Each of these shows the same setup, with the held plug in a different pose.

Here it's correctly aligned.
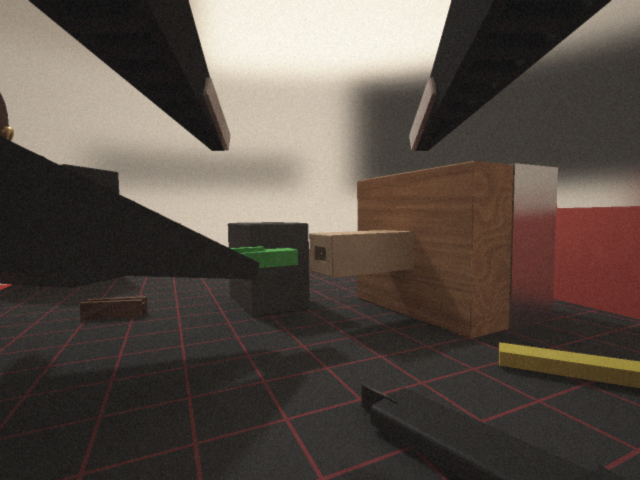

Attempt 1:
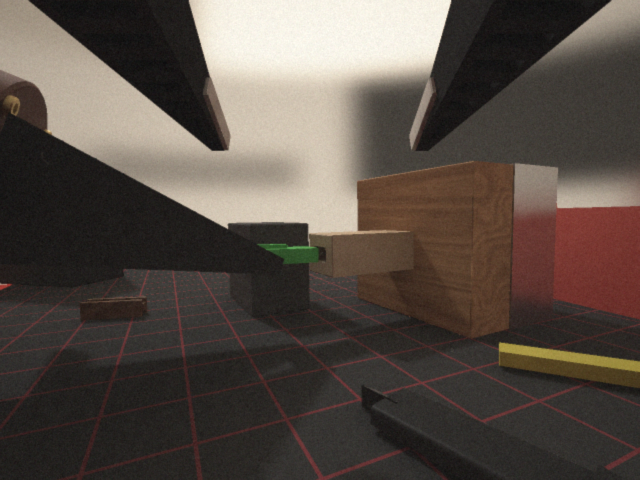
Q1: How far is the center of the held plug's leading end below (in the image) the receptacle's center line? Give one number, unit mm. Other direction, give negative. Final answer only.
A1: -0.2
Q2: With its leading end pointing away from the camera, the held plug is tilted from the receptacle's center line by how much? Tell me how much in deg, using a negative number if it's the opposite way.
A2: 2
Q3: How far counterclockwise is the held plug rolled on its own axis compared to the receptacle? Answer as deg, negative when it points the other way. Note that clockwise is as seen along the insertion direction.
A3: 0
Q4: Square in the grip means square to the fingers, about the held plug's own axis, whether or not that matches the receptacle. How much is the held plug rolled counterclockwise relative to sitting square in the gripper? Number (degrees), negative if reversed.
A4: 0
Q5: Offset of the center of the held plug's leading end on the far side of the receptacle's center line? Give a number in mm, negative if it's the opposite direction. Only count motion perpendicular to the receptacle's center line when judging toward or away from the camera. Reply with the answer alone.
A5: 1.8

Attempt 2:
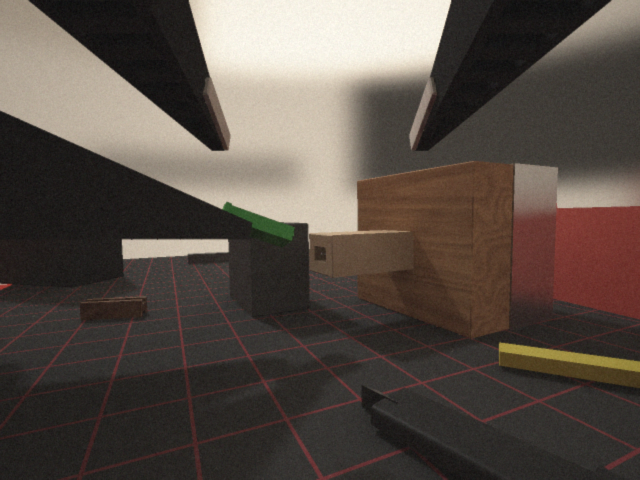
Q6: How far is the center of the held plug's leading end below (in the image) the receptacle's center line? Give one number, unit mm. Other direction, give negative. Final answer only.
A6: -7.0
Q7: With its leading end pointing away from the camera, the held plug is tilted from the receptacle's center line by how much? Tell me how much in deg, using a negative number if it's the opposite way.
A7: -5
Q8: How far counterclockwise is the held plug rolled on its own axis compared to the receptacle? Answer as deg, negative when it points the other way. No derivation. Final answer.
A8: 21
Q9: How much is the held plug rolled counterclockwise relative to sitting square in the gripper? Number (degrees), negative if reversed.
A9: 19
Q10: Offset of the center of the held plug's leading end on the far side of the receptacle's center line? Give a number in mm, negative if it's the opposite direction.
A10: -0.5

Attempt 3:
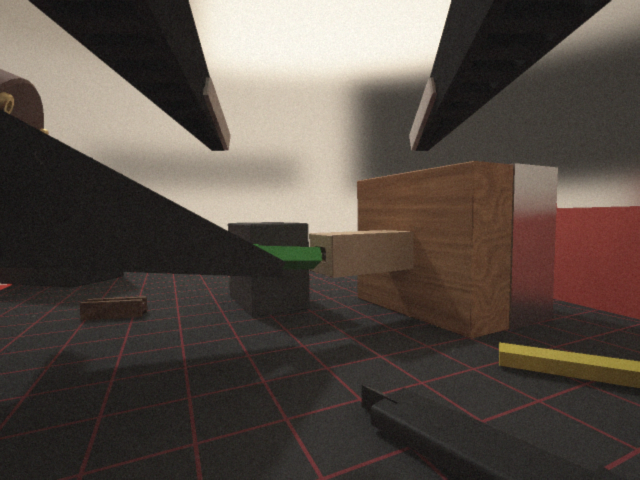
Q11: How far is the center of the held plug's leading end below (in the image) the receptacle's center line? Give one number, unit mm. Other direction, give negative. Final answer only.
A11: 1.6
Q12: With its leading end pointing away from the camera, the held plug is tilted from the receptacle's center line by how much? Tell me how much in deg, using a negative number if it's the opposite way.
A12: -2
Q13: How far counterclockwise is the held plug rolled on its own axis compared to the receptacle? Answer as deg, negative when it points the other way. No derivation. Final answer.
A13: 29
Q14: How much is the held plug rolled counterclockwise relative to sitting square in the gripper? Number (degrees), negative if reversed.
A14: 29
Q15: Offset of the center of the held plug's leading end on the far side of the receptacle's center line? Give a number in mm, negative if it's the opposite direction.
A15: -2.1

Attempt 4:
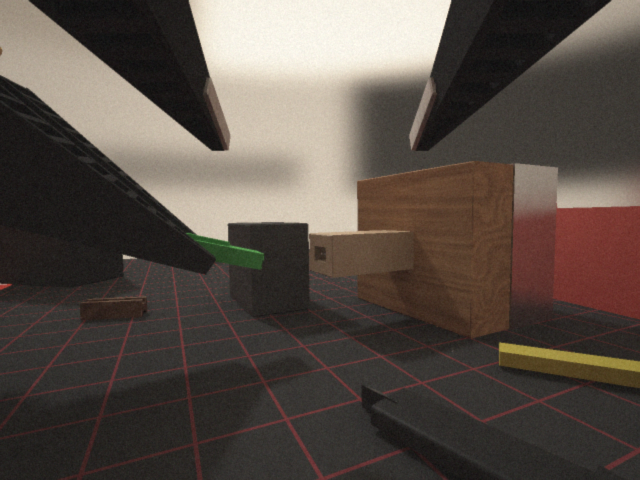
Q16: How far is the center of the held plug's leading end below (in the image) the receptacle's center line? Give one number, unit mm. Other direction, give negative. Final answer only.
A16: 0.6
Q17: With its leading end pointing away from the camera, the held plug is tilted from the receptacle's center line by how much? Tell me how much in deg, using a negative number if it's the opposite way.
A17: 0
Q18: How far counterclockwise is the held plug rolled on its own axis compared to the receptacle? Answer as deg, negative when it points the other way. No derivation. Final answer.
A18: -2
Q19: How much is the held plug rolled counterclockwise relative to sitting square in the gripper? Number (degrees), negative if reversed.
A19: 7
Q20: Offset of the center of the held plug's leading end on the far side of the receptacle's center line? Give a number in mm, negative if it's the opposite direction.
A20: -1.2
